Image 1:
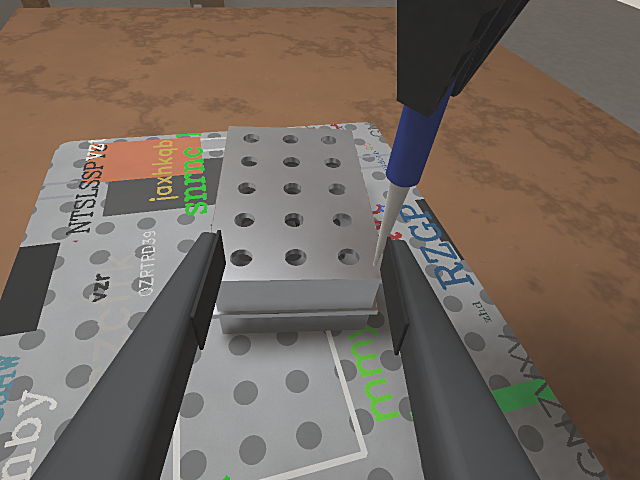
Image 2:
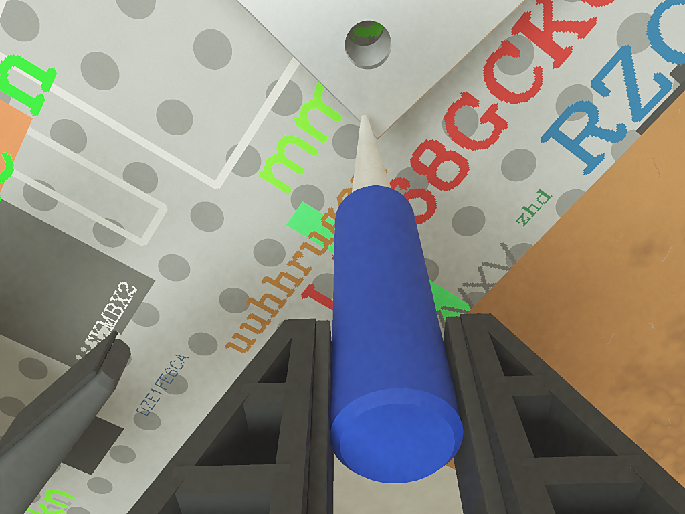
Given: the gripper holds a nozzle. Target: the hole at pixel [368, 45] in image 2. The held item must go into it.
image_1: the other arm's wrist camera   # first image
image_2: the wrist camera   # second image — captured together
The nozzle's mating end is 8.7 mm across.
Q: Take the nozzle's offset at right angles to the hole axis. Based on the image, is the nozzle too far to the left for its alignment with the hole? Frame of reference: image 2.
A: Yes
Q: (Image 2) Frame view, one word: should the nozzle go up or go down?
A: up
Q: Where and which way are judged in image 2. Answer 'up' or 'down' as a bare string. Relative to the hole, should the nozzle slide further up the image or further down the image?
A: up
